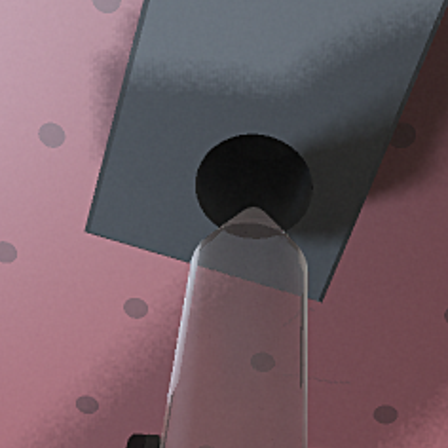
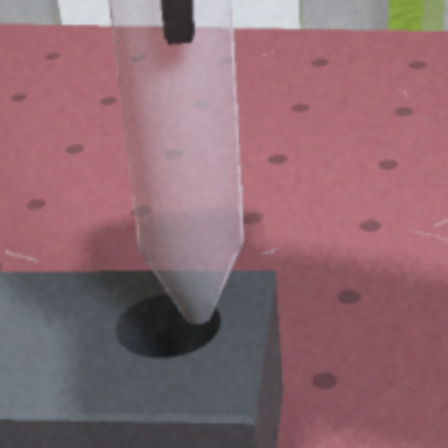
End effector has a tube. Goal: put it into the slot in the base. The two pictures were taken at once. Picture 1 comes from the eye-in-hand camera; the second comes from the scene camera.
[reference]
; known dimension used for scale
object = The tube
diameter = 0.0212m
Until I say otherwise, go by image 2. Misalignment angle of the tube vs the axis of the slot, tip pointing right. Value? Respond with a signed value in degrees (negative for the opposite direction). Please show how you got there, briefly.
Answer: Tip at (197, 317)
50 mm back along its center line: (178, 94)
If it were straight, that would be at (171, 98)
The difference has a component of 7.7 px right
At about 5.49 px/mm, that's 7.7 / 5.49 = 1.4 mm
Its rear end leans asin(1.4 / 50) = 2° that way, so its tip points left
=> -2

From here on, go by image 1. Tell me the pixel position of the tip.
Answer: (253, 219)

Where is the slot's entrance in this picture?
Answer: (253, 187)

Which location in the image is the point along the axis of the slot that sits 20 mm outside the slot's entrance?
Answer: (246, 240)

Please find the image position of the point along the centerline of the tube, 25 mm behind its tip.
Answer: (247, 292)

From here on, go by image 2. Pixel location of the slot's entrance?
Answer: (168, 324)

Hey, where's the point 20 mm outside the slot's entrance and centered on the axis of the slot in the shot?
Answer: (156, 245)

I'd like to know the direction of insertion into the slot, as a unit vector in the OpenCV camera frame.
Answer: [0.10, 0.74, 0.67]

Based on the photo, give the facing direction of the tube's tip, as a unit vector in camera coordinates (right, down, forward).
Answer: [0.08, 0.75, 0.65]

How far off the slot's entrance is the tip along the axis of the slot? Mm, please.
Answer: 0.6 mm

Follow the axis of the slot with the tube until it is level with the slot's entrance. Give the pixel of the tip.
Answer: (197, 319)

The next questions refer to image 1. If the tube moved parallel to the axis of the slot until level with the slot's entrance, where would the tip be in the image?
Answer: (253, 217)

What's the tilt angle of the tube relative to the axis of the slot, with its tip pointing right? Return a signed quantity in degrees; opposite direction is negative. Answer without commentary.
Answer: -1
